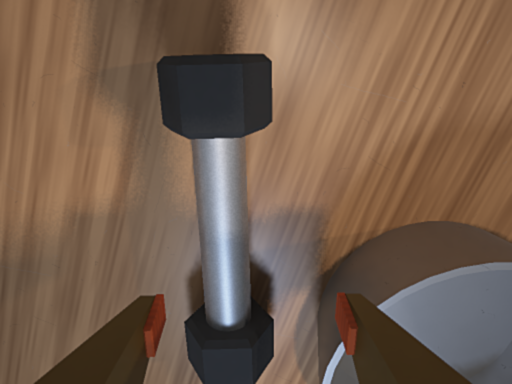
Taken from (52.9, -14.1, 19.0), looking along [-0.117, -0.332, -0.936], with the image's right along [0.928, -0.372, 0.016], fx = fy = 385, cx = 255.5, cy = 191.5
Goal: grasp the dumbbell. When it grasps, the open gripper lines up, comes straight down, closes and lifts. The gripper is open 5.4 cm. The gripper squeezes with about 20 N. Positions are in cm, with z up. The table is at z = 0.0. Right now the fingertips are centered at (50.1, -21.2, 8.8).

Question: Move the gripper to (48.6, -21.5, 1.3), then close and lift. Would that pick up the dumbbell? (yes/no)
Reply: yes

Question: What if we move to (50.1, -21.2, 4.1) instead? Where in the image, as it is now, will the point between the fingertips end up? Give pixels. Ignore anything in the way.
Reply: (250, 236)

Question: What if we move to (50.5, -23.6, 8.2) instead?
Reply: (288, 342)

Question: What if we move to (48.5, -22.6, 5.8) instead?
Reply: (228, 296)

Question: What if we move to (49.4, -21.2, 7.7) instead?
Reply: (233, 291)
